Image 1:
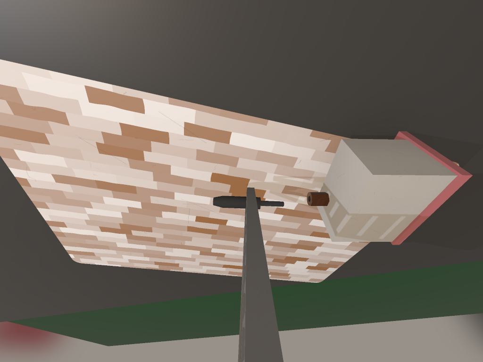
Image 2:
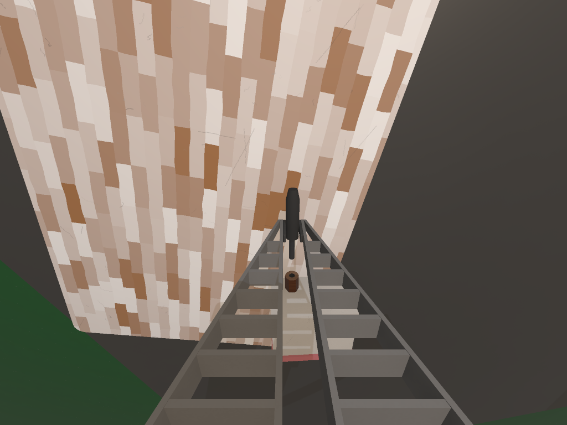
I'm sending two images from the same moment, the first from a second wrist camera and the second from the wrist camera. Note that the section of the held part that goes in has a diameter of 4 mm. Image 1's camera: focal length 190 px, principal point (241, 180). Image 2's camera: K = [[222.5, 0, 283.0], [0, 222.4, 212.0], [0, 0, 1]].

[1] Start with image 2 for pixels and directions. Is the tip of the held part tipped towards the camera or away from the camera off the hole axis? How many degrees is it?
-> towards, 2°
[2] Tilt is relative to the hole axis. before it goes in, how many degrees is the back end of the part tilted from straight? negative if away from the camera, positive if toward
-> -2°
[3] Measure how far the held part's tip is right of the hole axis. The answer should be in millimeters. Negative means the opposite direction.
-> 0
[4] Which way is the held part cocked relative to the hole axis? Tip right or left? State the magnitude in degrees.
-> left, 1°
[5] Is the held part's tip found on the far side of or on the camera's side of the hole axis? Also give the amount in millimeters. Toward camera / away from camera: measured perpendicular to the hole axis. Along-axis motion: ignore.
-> camera's side, 5 mm
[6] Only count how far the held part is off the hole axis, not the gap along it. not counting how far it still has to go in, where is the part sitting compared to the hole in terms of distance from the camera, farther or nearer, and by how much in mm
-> nearer, 5 mm
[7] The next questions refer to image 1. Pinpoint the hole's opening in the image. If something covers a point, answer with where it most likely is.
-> (309, 198)
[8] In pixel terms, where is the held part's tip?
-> (283, 204)
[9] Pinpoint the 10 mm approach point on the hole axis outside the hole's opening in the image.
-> (296, 198)
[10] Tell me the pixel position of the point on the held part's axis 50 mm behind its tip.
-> (217, 201)
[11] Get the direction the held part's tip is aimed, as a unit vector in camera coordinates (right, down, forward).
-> [1.00, 0.04, 0.02]
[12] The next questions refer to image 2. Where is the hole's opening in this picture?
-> (291, 275)
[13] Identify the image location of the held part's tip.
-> (291, 258)
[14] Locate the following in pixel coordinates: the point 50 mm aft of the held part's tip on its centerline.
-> (292, 193)
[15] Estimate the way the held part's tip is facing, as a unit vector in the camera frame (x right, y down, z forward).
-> [0.00, 0.91, 0.42]
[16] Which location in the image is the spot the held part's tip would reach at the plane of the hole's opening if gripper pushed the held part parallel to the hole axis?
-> (291, 280)
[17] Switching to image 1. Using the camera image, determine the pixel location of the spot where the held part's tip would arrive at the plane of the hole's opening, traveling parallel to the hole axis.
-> (311, 204)
